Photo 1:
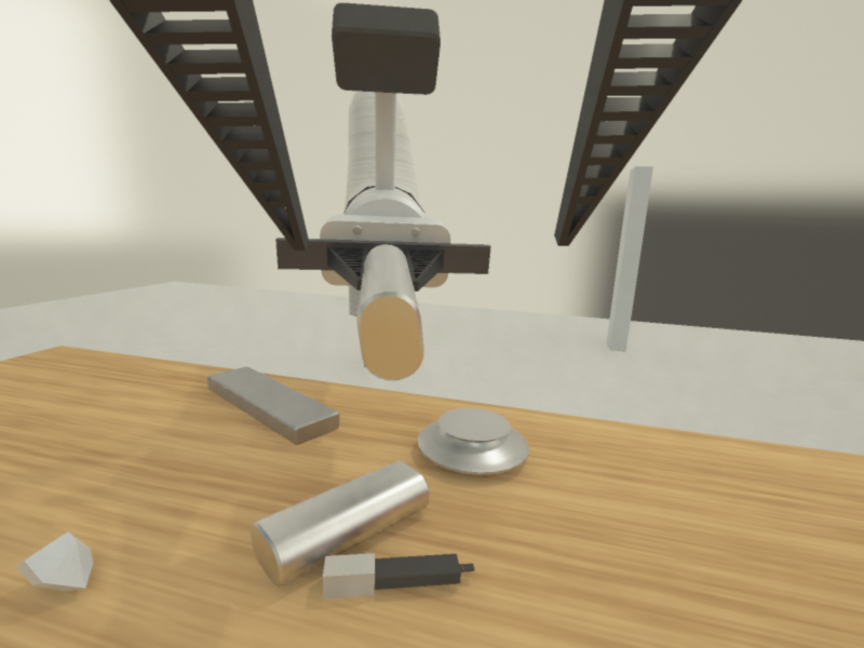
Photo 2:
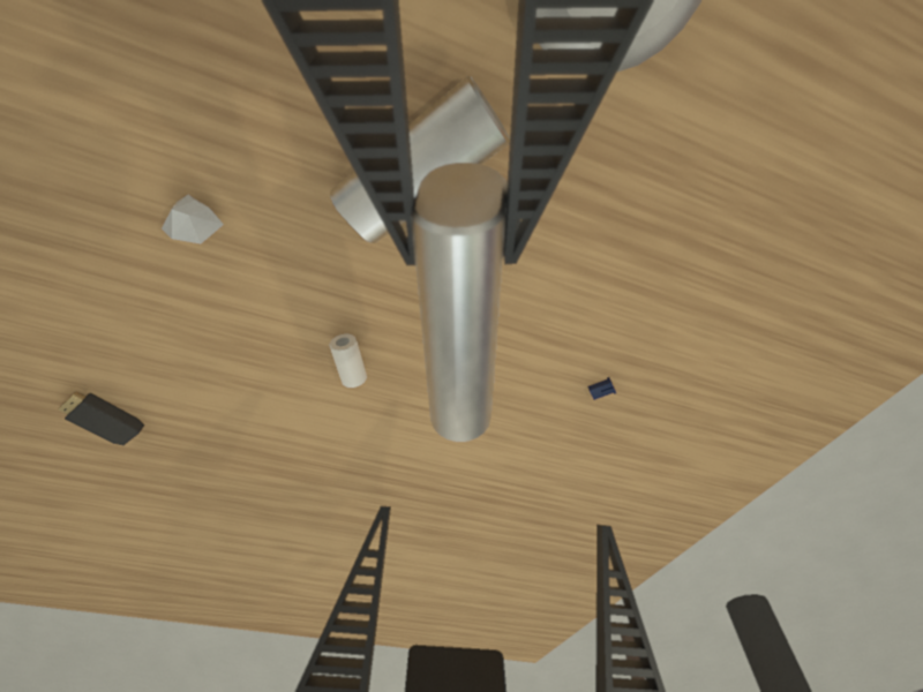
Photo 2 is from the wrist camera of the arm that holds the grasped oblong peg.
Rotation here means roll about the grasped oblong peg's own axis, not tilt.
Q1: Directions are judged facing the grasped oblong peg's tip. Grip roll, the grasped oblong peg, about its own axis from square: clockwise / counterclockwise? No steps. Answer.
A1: Counterclockwise

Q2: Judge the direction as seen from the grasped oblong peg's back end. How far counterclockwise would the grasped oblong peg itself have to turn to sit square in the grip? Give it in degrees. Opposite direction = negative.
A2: 8
